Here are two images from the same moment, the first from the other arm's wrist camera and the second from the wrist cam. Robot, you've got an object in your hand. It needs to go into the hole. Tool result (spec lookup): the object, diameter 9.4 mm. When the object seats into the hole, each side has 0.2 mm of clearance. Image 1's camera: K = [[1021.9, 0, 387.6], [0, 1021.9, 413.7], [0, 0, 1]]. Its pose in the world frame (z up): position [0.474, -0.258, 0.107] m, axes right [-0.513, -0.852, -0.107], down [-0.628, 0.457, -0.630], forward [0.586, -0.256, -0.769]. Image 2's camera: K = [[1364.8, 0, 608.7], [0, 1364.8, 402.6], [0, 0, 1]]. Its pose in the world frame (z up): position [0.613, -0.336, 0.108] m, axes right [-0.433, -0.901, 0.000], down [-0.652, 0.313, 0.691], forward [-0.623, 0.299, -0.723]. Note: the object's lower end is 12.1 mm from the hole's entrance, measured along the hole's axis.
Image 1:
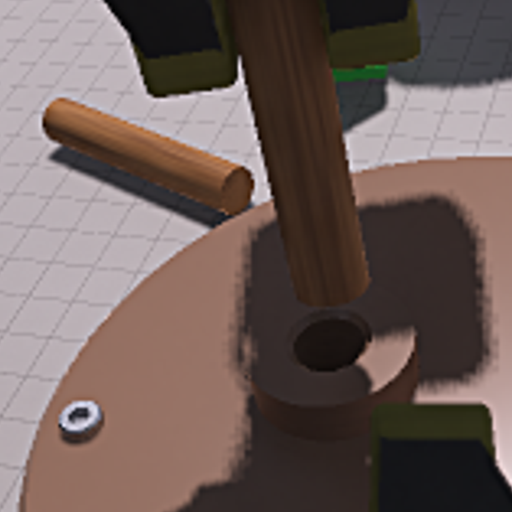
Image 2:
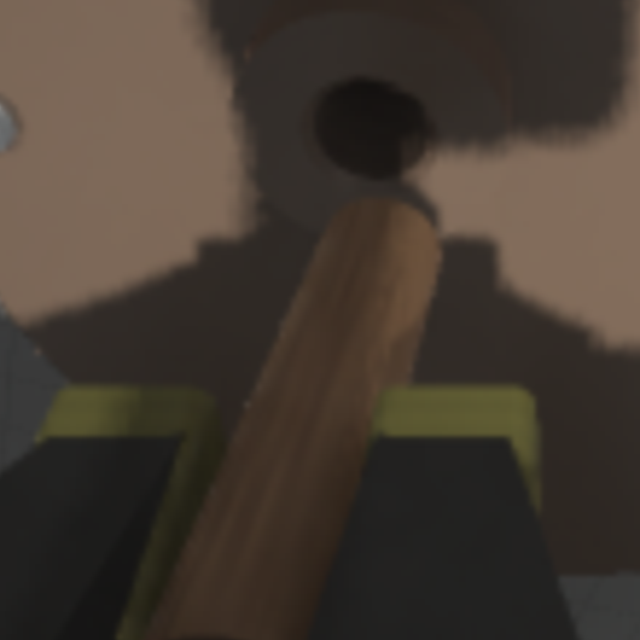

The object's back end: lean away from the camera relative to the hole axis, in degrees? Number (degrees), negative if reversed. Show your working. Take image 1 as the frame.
If it were straight, the object would be seen about 47° from end-on
It's seen about 59° from end-on
Its back end leans 59 - 47 = 12° away from the camera, so its tip points towards the camera
=> 12
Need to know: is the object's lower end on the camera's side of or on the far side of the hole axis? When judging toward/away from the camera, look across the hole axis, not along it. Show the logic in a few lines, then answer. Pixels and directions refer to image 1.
Image 1: tip at x=331, y=285, hole at x=328, y=339
Image 2: tip at x=382, y=251, hole at x=370, y=137
Let g be the gap along the axis, d the offset away from image 1's camera, and s the offset to the right in image 1
s ≈ 1.9 mm
In image 1 it looks 6.4 mm out along the axis: 0.7 g + 0.71 d - 0.01 s = 6.4
In image 2 it looks 8.4 mm out along the axis: 0.56 g - 0.76 d - 0.32 s = 8.4
Solving: g = 12.1 mm, d = -2.9 mm
=> Camera's side
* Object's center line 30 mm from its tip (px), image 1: x=282, y=44
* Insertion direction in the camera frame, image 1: [0.11, 0.63, 0.77]
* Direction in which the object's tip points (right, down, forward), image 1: [0.14, 0.76, 0.63]
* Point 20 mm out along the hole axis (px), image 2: x=336, y=286
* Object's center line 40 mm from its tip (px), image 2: x=268, y=573
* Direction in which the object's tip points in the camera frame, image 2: [0.02, -0.54, 0.84]
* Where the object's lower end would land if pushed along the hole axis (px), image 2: x=399, y=165
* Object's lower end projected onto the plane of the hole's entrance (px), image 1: x=345, y=352
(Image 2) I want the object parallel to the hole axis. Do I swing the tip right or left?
Left
